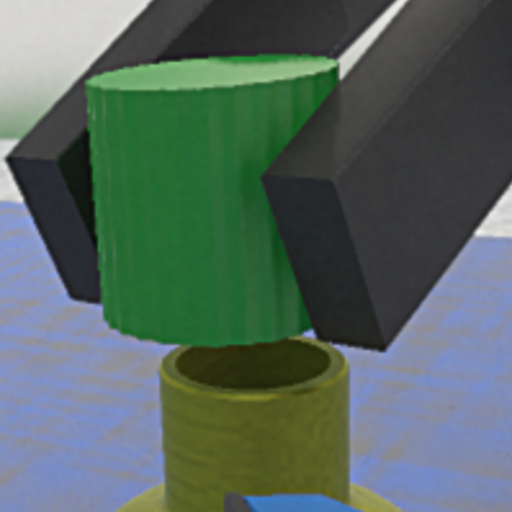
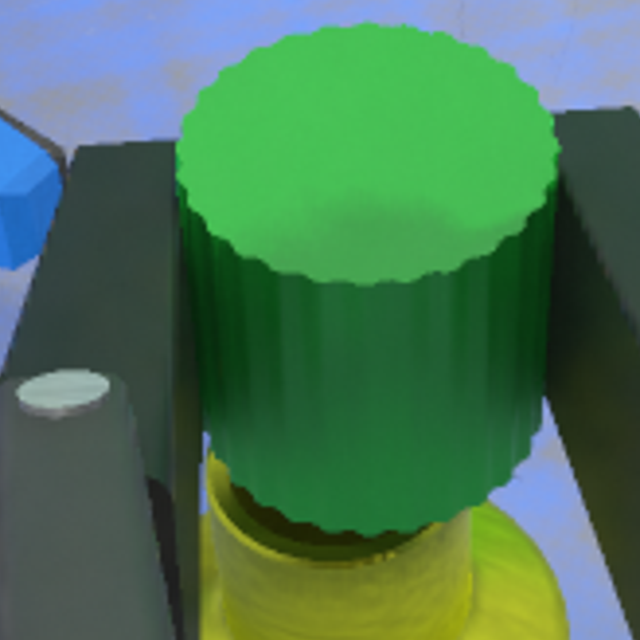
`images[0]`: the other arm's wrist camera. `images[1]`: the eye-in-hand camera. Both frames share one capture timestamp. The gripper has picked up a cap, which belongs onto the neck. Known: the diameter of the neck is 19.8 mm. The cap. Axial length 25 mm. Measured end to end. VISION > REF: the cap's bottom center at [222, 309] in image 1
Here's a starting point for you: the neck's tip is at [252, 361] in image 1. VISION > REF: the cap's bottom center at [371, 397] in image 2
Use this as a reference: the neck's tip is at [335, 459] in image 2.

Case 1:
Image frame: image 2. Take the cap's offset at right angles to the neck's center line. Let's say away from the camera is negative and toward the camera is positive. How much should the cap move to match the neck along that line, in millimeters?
+1 mm
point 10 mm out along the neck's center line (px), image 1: [249, 270]
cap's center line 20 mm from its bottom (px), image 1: [213, 120]
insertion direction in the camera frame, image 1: [0.08, 0.95, 0.31]
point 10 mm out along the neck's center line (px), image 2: [327, 368]
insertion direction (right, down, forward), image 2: [0.08, 0.71, 0.70]
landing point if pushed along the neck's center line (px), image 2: [374, 447]
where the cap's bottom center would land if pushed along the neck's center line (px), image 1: [223, 358]
